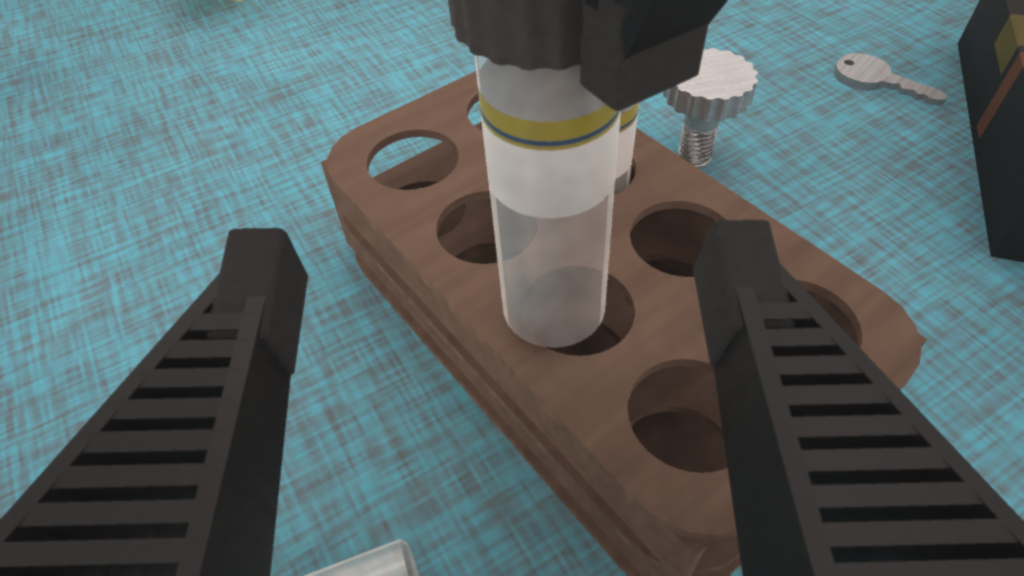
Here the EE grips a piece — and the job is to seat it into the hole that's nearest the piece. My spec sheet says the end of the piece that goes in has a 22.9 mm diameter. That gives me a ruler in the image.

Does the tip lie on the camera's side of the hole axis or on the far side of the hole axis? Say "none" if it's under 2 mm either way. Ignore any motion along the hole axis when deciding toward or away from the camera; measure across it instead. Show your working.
Tip at (553,307), hole at (577,308)
Gap along the axis ≈ 1.0 mm
Pushed straight in, it lands at (553,310)
Its miss has a component of 3.0 px towards the camera
Scale that way ≈ 3.48 px/mm
Offset = 3.0 / 3.48 = 0.9 mm
=> none
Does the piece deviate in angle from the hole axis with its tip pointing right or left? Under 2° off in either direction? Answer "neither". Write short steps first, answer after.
Tip at (553,307)
50 mm back along its center line: (550,129)
If it were straight, that would be at (556,128)
The difference has a component of 5.4 px left
At about 5.89 px/mm, that's 5.4 / 5.89 = 0.9 mm
Its top leans asin(0.9 / 50) = 1° that way, so its tip points right
=> neither
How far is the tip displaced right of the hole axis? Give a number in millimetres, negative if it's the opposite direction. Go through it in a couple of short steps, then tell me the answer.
Tip at (553,307), hole at (577,308)
Gap along the axis ≈ 1.0 mm
Pushed straight in, it lands at (553,310)
Its miss has a component of 23.8 px left
Scale that way ≈ 4.41 px/mm
Offset = 23.8 / 4.41 = 5.4 mm
=> -5.4
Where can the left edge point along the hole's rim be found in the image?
(521,306)
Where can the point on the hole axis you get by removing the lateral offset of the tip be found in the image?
(577,305)
